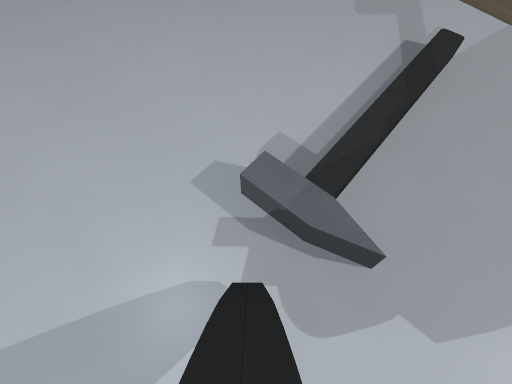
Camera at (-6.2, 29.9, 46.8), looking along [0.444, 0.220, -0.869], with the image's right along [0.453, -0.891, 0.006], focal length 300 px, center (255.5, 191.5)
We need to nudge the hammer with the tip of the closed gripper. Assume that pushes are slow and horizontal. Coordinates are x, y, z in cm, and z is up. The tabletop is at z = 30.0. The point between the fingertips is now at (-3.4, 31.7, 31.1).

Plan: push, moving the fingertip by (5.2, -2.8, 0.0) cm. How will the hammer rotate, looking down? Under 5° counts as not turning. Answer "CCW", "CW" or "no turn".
CCW

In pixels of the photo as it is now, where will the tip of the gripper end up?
(334, 226)

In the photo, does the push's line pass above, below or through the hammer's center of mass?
Below it
